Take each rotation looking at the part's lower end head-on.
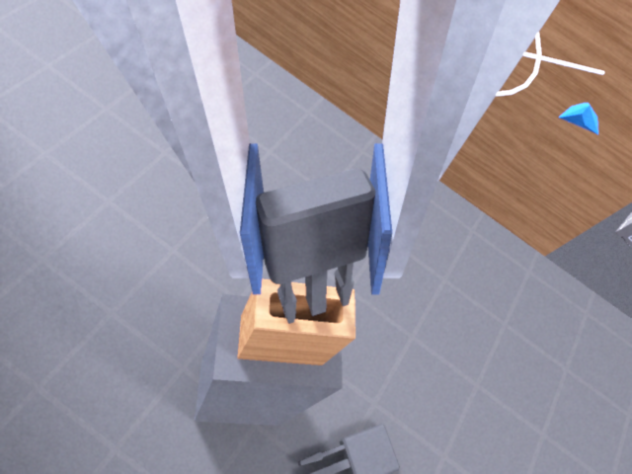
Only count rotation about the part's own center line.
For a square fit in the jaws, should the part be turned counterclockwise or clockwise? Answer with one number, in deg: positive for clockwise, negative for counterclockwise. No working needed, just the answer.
-19
